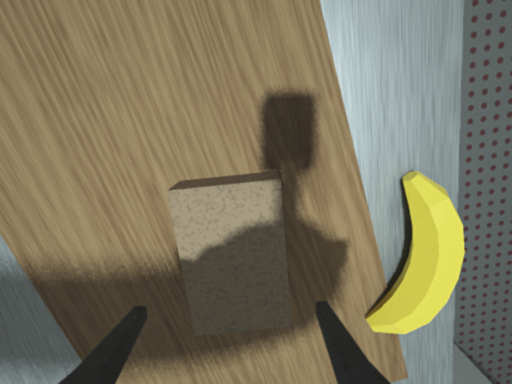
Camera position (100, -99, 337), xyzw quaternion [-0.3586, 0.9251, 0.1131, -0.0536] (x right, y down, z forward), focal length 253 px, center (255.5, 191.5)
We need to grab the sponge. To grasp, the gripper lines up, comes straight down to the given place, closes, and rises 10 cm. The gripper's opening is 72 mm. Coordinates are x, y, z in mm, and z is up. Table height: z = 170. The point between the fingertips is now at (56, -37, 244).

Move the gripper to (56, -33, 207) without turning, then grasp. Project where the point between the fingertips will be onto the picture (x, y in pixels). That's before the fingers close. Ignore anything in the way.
(231, 268)

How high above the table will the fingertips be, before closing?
37 mm

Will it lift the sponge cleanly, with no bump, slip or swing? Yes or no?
No

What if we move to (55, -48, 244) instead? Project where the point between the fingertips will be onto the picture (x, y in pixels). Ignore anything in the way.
(248, 294)

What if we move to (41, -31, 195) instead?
(247, 274)

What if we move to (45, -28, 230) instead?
(238, 313)

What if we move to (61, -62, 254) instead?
(261, 277)

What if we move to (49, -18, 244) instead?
(213, 345)

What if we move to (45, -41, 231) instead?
(254, 296)
